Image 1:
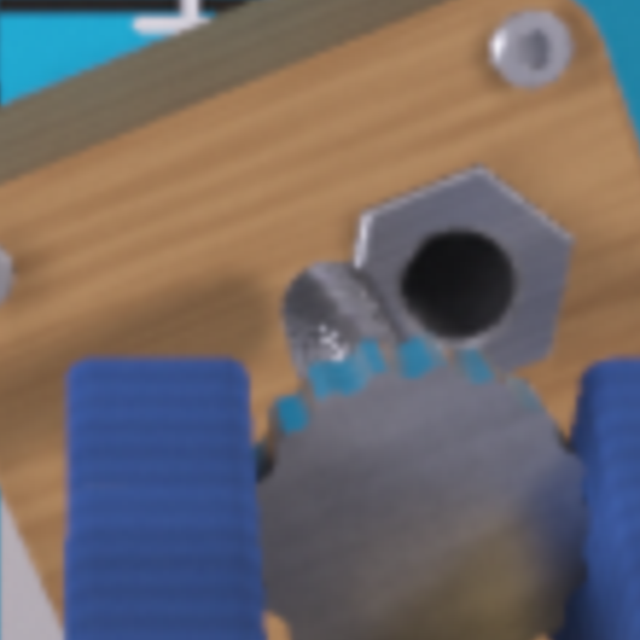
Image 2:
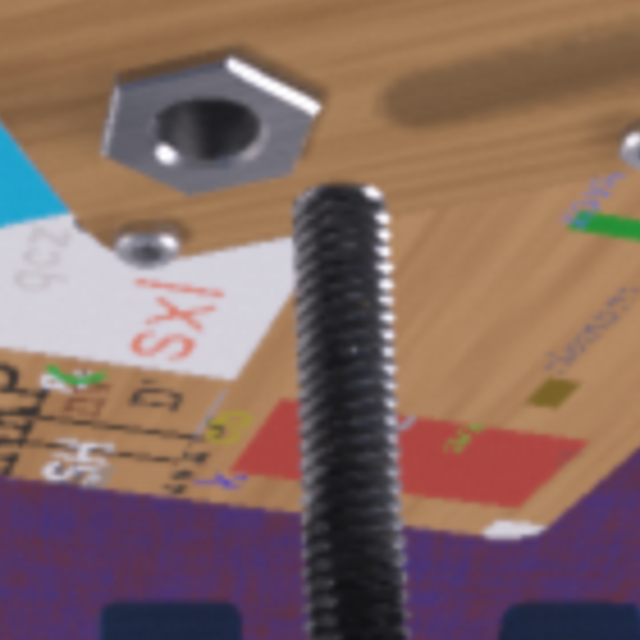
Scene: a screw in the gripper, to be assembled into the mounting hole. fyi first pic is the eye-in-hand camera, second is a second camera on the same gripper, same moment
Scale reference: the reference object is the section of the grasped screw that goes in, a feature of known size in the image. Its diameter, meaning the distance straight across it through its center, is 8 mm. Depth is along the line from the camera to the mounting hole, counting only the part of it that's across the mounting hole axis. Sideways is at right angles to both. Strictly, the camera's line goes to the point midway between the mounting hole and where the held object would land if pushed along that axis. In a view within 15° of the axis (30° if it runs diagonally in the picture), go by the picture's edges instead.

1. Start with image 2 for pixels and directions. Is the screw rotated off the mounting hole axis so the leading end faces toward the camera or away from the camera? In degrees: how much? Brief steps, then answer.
Leading end at (338, 204)
30 mm back along its center line: (353, 545)
If it were straight, that would be at (347, 541)
The difference has a component of 4.4 px away from the camera
At about 5.14 px/mm, that's 4.4 / 5.14 = 0.9 mm
Its rear end leans asin(0.9 / 30) = 2° that way, so its leading end points toward the camera
Answer: Toward, 2 deg

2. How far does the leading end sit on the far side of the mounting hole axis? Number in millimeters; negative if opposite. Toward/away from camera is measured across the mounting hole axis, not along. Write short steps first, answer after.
Image 2: leading end at (338, 204), mounting hole at (207, 135)
Image 1: leading end at (331, 309), mounting hole at (460, 287)
Let g be the gap along the axis, d the offset away from image 2's camera, and s the offset to the right in image 2
s ≈ 10.7 mm
In image 2 it looks 5.5 mm out along the axis: 0.82 g + 0.57 d - 0.02 s = 5.5
In image 1 it looks -3.7 mm out along the axis: 0.3 g - 0.84 d - 0.46 s = -3.7
Solving: g = 6.4 mm, d = 0.8 mm
Answer: 0.8

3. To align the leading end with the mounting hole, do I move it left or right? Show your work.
Leading end at (338, 204), mounting hole at (207, 135)
Gap along the axis ≈ 6.4 mm
Pushed straight in, it lands at (337, 138)
Its miss has a component of 129.5 px right
Scale that way ≈ 12.06 px/mm
Offset = 129.5 / 12.06 = 10.7 mm
Answer: Left

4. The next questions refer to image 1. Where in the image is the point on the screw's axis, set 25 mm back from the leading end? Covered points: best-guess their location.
(367, 401)

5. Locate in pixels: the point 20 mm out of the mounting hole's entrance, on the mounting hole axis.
(506, 360)

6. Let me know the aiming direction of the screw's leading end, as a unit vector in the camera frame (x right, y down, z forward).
[-0.02, -0.26, 0.97]

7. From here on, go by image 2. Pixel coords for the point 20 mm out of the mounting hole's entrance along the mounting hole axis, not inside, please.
(206, 347)

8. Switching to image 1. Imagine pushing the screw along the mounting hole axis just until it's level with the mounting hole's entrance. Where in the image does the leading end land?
(322, 287)

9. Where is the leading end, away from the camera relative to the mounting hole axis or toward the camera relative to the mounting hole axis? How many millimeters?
Toward, 5.2 mm

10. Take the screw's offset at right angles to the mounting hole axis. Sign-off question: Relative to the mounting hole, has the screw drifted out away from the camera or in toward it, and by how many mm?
In toward the camera, 5.2 mm

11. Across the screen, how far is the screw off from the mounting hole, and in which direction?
9.4 mm to the left
